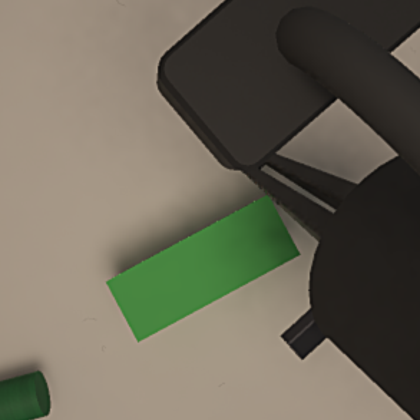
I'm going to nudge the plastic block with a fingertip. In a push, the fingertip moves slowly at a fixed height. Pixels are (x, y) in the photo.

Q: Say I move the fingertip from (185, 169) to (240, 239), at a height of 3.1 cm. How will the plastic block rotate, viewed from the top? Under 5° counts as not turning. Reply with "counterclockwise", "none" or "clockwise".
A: clockwise
